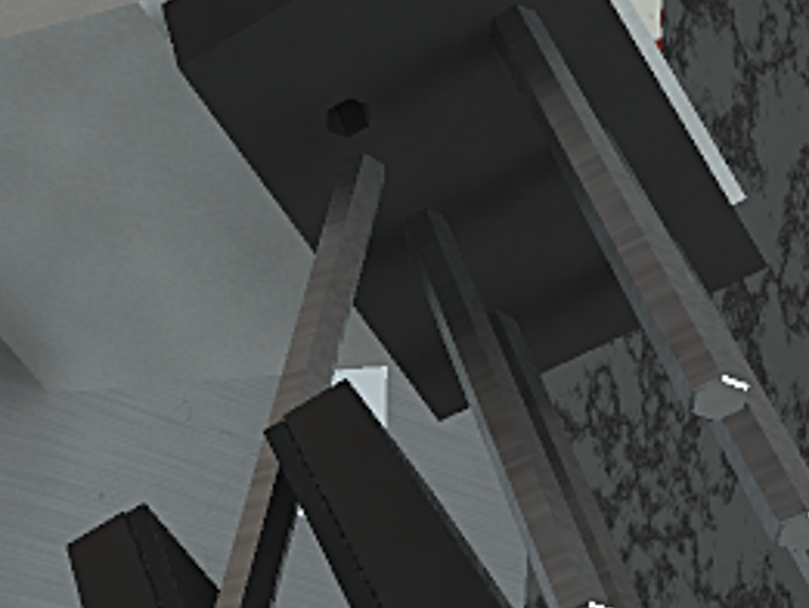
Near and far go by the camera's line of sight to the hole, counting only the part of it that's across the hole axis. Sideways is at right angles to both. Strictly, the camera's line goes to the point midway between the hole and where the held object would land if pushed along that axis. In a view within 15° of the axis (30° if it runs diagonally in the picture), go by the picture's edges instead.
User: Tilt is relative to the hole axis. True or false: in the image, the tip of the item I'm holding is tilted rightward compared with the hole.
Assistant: True

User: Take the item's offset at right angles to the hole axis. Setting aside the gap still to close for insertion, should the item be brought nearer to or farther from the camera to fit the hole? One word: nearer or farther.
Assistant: farther

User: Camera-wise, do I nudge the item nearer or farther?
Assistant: farther

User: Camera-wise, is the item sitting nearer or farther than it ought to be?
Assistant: nearer
